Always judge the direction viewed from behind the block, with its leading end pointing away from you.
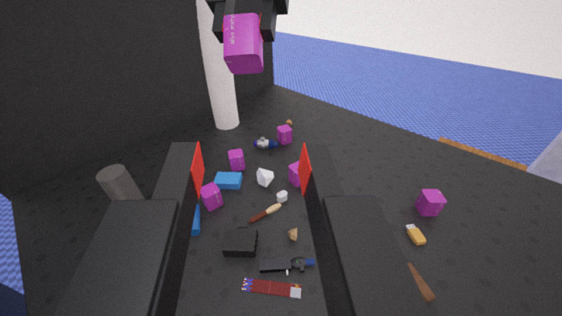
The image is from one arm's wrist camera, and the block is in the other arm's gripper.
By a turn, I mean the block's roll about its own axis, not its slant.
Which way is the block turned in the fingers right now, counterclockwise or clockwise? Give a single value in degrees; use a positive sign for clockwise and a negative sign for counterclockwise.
-6
